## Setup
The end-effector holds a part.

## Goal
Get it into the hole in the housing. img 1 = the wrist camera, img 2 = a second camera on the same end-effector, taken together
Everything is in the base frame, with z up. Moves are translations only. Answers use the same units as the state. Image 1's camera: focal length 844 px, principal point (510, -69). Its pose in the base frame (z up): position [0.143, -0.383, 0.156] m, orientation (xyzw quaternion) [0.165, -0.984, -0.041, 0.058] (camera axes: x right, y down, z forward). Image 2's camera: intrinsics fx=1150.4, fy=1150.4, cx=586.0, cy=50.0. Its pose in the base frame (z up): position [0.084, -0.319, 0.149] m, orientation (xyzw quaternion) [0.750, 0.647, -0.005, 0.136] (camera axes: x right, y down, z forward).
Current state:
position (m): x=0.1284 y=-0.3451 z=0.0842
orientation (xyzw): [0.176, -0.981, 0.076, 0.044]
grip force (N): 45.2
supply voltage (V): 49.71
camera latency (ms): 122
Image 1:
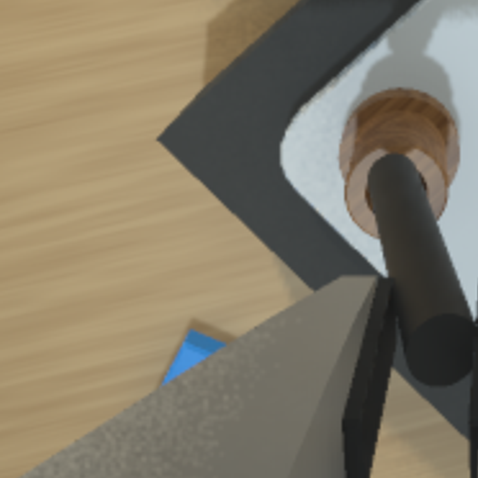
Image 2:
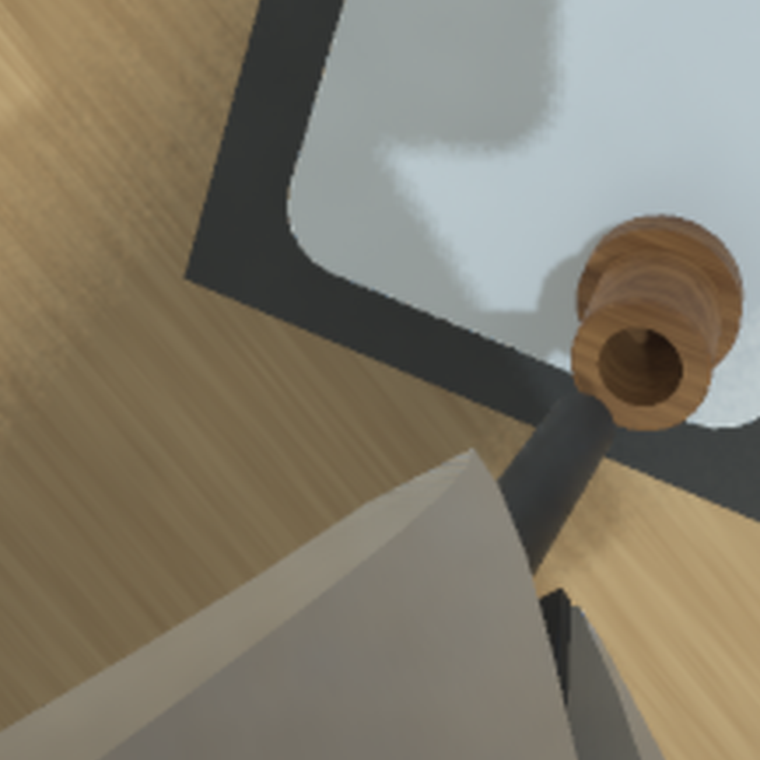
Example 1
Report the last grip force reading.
45.2 N

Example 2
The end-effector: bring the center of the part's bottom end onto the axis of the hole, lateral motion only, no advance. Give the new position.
x=0.1266 y=-0.3406 z=0.0842

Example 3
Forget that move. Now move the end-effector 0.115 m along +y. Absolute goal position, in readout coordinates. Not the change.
x=0.1284 y=-0.2301 z=0.0842
